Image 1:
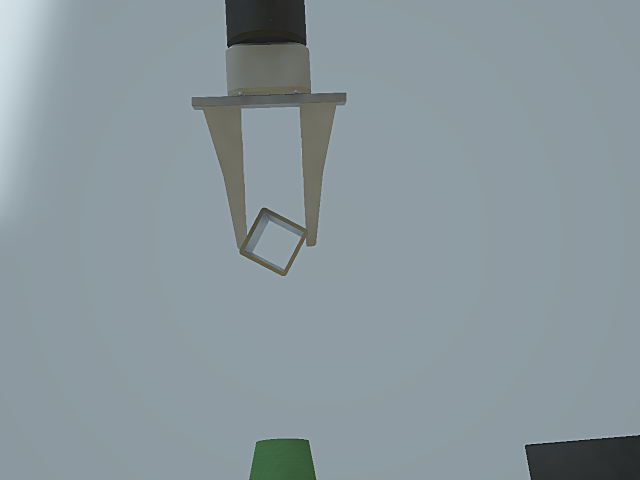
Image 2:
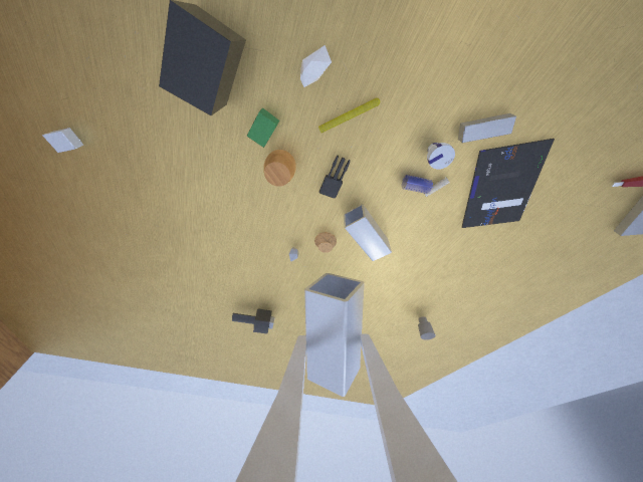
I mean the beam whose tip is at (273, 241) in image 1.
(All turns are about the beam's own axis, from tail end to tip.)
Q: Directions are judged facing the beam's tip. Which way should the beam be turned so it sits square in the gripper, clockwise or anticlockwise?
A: anticlockwise
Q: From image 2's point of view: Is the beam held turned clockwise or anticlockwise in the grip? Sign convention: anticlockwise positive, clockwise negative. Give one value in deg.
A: -30
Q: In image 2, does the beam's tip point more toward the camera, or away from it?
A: toward
